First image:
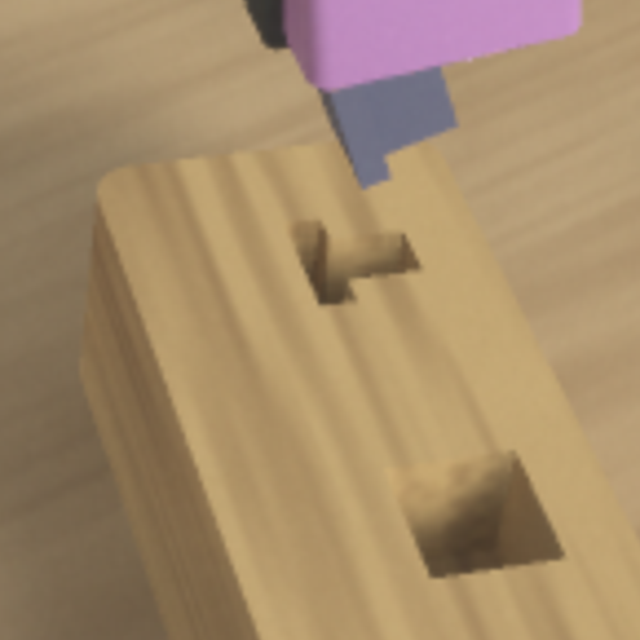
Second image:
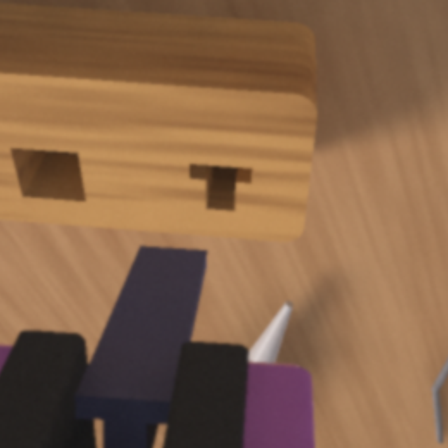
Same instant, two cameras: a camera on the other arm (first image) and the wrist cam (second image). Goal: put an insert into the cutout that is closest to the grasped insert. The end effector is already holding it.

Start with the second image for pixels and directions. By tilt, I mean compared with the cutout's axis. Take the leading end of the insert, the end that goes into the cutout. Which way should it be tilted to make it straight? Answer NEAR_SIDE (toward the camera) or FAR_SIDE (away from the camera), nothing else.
NEAR_SIDE
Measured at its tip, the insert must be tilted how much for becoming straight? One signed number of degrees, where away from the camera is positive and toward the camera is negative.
-20.2°
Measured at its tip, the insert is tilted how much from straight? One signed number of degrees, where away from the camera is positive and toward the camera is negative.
+20.2°
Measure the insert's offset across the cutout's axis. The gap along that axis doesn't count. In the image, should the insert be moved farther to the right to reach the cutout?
Yes
